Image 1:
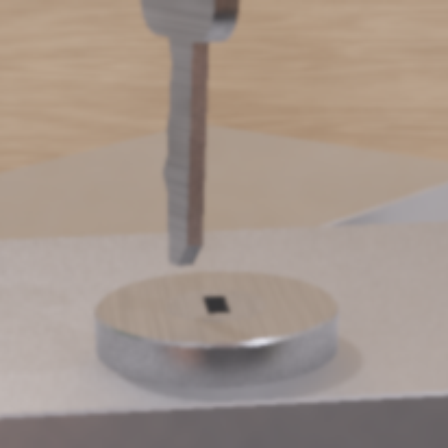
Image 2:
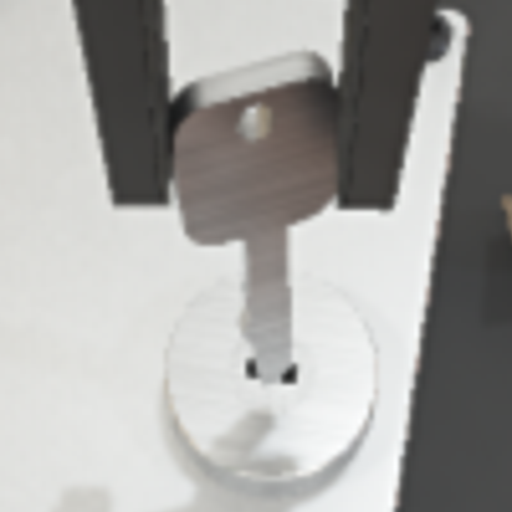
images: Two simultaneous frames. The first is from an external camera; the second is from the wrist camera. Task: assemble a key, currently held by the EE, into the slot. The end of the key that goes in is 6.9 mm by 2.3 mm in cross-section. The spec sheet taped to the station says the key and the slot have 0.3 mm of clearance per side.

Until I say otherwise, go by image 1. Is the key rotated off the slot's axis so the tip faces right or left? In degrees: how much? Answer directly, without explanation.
left, 3°
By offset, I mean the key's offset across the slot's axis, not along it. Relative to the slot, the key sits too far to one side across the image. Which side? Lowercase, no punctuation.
left
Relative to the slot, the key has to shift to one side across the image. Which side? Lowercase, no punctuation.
right
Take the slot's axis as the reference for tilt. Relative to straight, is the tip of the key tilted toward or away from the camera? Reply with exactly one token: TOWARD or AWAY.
TOWARD
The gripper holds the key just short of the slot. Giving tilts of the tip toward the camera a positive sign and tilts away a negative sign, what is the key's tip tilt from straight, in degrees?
+4°
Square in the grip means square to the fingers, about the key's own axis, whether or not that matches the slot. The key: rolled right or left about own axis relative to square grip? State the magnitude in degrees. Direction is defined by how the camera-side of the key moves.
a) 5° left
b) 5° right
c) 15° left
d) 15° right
d
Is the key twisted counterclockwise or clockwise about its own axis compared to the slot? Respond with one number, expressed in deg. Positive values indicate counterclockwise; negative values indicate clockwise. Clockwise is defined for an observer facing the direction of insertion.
23
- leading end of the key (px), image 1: (181,264)
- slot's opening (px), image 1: (216,304)
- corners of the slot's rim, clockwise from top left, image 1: (202,296), (224,295), (231,313), (207,314)
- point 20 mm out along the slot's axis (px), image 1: (213,146)
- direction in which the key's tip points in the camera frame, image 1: [-0.04, 0.93, 0.36]
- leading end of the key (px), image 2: (267,377)
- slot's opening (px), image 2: (271,371)
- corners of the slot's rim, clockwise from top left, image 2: (247,357), (299,365), (296,385), (244,377)
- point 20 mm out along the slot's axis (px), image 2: (275,274)
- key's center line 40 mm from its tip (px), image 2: (253,128)
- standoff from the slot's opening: 5 mm
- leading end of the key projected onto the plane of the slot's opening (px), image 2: (266,400)
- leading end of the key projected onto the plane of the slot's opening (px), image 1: (182,306)
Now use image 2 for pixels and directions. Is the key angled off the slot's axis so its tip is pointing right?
yes
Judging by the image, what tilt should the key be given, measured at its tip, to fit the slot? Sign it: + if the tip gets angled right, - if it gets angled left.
-3°
